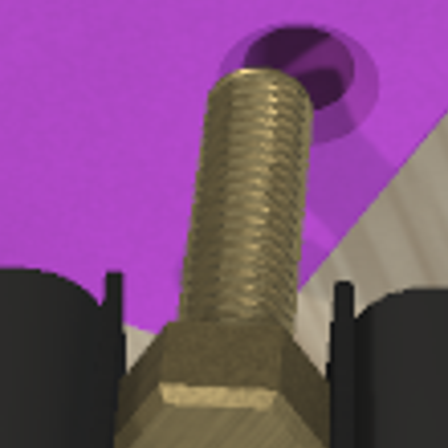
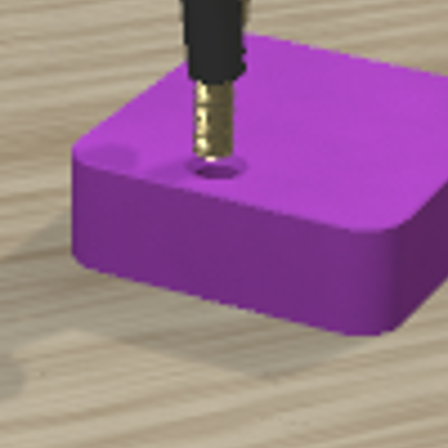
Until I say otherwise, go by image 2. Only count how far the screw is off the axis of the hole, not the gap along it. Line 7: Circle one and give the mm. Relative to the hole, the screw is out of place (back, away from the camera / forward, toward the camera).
Back, away from the camera, 3 mm

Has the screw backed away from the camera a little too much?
Yes

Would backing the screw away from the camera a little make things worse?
Yes

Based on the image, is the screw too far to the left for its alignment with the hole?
Yes

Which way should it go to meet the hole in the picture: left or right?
Right

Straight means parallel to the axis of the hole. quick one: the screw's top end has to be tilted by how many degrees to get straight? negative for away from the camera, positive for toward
+3°

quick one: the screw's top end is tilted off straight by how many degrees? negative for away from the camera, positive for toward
-3°
